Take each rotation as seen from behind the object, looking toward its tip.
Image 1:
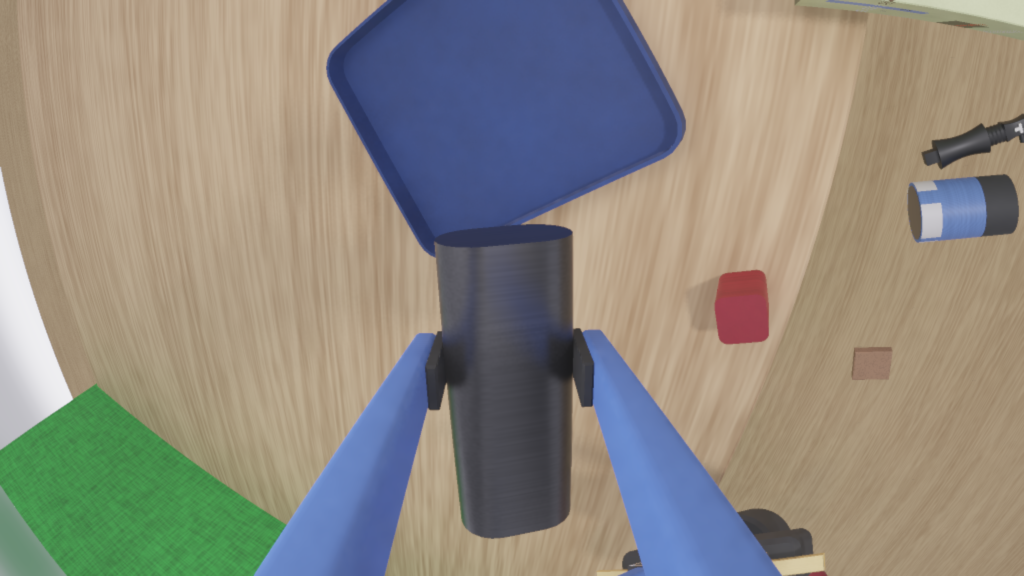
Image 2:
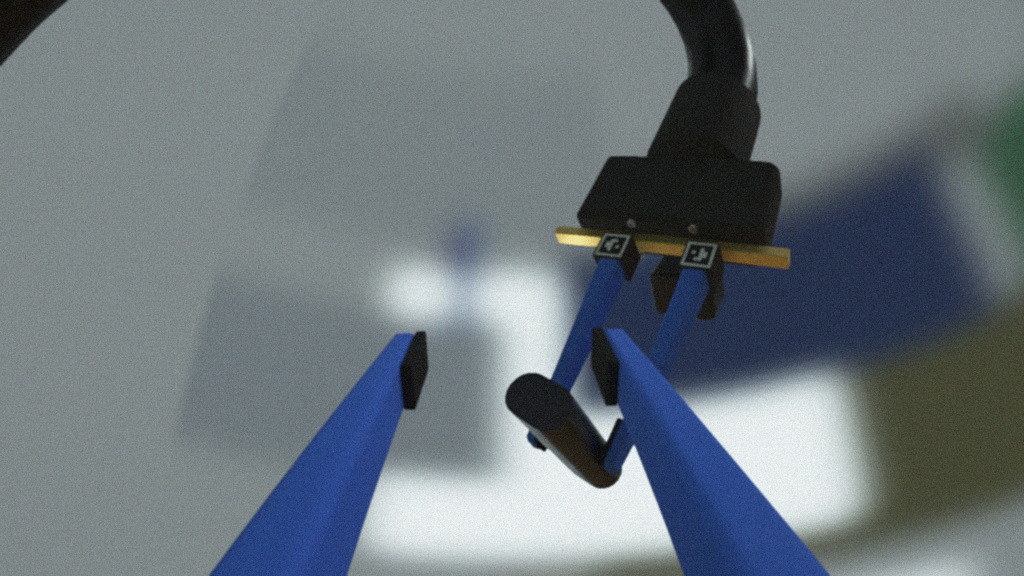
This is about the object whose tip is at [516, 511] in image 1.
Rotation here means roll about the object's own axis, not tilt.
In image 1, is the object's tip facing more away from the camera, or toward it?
Away
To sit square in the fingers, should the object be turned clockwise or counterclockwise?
Clockwise
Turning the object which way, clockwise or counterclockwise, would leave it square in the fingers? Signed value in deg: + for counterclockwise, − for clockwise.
-13
